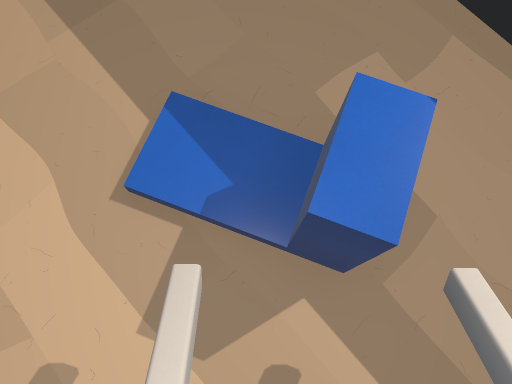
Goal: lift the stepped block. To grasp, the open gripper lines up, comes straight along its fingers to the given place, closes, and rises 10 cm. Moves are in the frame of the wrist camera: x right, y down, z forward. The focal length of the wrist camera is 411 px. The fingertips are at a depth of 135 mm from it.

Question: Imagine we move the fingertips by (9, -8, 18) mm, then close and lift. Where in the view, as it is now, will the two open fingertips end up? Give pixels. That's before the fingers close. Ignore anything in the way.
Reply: (232, 241) and (446, 244)

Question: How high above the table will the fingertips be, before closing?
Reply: 47 mm

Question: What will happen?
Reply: It slips out as the fingers close.

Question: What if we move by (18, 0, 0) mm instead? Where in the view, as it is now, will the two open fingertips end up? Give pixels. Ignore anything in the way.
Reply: (256, 272) and (497, 276)

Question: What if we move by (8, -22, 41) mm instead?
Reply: (233, 203) and (419, 206)

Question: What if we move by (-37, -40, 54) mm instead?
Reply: (136, 163) and (311, 166)

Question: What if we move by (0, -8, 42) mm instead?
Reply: (215, 234) and (399, 237)

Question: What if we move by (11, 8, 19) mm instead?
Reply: (239, 285) and (450, 287)

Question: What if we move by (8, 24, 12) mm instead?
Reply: (228, 333) and (450, 335)

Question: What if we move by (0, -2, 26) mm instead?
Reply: (211, 253) and (413, 256)
